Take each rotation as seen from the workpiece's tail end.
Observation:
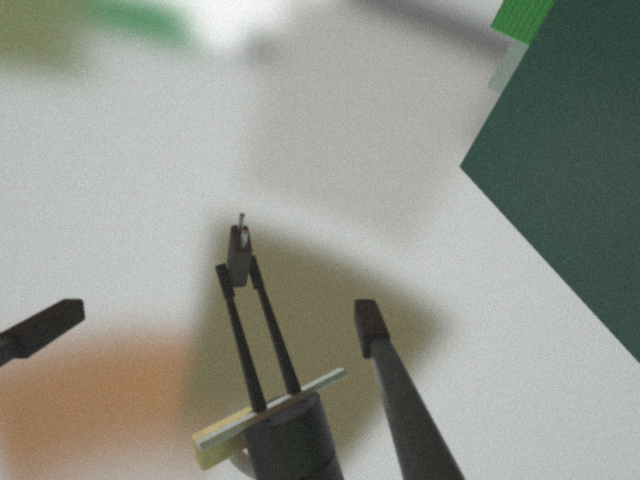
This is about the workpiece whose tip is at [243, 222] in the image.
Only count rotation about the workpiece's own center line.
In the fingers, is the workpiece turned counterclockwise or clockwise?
counterclockwise
